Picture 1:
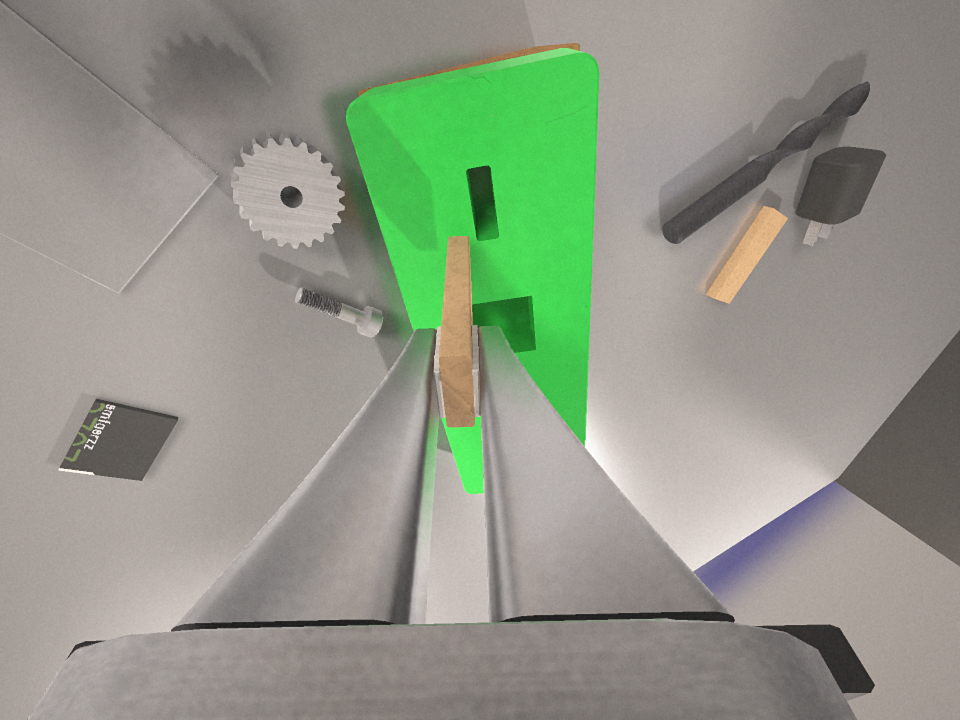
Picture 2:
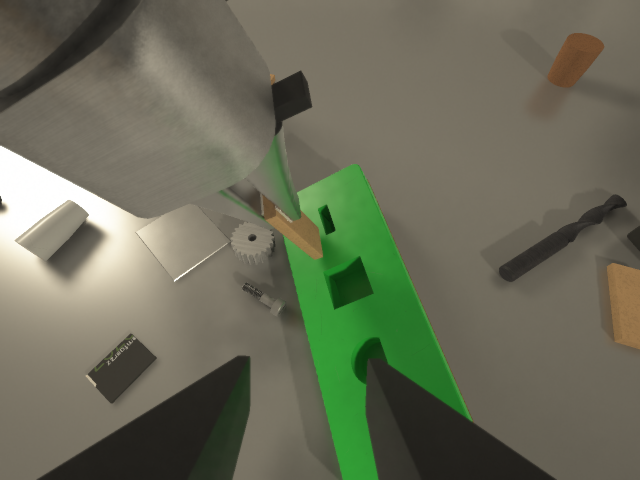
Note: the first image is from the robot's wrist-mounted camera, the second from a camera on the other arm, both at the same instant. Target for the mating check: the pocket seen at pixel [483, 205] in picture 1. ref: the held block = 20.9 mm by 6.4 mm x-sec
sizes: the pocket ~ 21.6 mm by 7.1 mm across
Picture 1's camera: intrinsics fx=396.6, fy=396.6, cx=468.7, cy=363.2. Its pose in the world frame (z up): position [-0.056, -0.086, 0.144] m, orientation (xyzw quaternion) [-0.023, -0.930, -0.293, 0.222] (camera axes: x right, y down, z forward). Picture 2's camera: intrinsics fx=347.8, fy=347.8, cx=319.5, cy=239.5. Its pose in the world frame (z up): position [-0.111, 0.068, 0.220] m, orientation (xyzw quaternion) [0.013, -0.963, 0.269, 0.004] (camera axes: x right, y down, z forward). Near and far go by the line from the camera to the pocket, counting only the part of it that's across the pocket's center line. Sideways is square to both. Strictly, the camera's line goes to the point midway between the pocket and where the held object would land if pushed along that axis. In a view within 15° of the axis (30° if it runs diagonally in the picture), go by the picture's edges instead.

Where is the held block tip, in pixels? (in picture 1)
(460, 268)
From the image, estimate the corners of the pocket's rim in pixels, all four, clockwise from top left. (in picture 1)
(465, 169), (490, 164), (499, 238), (477, 241)
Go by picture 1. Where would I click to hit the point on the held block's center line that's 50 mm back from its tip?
(458, 374)
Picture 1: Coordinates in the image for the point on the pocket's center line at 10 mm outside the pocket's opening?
(484, 218)
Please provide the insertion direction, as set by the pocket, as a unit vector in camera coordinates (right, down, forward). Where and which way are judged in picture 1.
[-0.01, -0.65, 0.76]
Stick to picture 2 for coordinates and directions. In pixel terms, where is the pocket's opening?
(326, 219)
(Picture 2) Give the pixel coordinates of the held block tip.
(316, 243)
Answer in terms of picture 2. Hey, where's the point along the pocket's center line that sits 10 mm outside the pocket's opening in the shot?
(320, 212)
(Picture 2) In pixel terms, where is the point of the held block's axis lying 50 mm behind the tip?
(275, 205)
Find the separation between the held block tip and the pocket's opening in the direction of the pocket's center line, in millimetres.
5.4 mm
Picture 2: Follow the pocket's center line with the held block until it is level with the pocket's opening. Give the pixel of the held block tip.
(319, 246)
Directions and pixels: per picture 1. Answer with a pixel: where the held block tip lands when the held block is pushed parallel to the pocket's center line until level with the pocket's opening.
(460, 260)
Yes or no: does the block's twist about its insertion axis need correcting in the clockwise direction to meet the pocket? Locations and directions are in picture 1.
No
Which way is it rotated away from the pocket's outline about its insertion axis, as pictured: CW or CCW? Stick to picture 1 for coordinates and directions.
CW
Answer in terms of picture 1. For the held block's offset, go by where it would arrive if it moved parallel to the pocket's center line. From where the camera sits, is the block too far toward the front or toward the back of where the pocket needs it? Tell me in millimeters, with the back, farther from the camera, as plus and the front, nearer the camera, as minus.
+17.3 mm
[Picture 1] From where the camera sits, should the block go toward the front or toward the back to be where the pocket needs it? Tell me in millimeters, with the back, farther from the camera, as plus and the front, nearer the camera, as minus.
-17.3 mm
